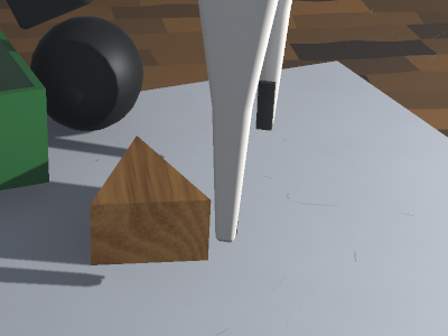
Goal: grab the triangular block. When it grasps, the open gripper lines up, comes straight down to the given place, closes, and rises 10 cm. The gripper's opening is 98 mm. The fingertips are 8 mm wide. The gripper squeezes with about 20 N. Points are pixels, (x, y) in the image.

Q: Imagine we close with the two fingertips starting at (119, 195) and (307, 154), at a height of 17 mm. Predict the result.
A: A finger hits the triangular block on the way in.
